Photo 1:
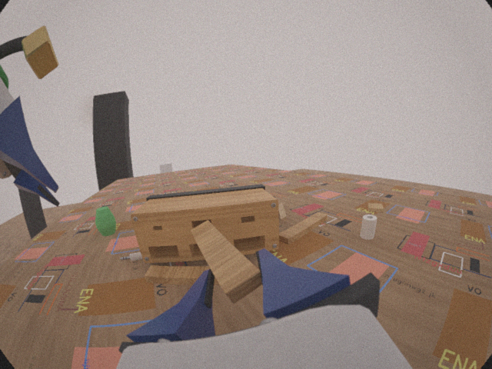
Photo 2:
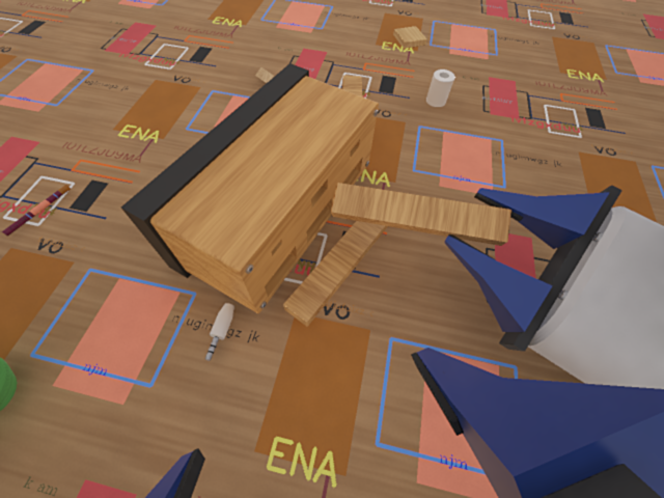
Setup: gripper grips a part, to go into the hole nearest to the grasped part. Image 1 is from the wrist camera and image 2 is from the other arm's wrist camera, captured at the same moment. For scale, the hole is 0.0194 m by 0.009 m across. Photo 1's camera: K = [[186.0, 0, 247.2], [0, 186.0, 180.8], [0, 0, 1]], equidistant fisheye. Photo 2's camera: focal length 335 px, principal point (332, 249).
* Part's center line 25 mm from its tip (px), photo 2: (375, 206)
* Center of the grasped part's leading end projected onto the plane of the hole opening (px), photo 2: (320, 192)
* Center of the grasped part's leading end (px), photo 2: (334, 199)
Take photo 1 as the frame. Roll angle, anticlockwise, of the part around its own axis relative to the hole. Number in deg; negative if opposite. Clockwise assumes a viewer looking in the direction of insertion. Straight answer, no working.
20
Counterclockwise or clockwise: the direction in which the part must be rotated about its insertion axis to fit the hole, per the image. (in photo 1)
clockwise
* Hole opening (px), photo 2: (319, 193)
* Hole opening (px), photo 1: (201, 224)
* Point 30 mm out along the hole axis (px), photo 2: (363, 213)
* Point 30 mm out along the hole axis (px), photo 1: (199, 238)
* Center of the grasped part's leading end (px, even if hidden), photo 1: (201, 228)
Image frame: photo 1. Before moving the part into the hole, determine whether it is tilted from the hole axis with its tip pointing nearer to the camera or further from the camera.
Further
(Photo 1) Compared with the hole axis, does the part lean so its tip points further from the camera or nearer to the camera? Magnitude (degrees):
9° further
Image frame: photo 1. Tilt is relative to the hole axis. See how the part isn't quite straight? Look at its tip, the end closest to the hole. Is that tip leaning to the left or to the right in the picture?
Left
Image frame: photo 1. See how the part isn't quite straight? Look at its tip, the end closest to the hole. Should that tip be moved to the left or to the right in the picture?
Right
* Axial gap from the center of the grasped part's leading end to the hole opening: 10.6 mm
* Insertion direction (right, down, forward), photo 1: [-0.18, -0.16, 0.97]
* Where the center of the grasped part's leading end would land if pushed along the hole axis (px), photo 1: (201, 224)
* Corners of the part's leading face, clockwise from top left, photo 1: (191, 230), (207, 220), (211, 227), (195, 236)
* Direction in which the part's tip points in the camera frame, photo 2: [-0.97, -0.19, 0.17]
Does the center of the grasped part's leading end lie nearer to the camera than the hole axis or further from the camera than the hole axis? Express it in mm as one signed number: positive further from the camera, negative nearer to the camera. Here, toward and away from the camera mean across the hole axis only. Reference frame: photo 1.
-0.1
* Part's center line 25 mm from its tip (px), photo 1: (207, 237)
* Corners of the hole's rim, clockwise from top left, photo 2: (327, 177), (327, 187), (311, 208), (311, 198)
